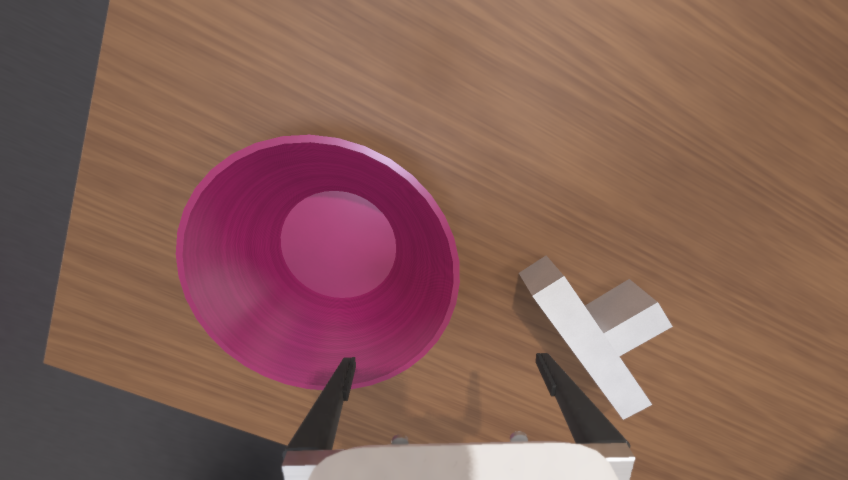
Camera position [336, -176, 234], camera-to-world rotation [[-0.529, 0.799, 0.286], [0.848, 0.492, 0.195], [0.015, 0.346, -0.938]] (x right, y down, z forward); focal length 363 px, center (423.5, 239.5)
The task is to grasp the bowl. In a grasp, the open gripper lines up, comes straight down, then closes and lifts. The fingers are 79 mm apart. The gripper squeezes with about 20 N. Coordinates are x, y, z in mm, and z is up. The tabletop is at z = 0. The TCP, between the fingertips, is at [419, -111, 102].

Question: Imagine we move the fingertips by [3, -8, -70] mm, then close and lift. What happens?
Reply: It swings in the fingers, since they grip too far from its center of mass.

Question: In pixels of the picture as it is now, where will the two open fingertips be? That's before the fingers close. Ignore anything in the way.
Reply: [360, 284] and [488, 282]

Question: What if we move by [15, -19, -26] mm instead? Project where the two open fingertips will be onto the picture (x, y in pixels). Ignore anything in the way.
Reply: [317, 331] and [473, 328]

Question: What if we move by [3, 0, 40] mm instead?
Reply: [332, 445] and [566, 439]

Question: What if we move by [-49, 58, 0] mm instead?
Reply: [528, 339] and [710, 335]

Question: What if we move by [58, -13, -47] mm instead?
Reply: [302, 367] and [434, 364]
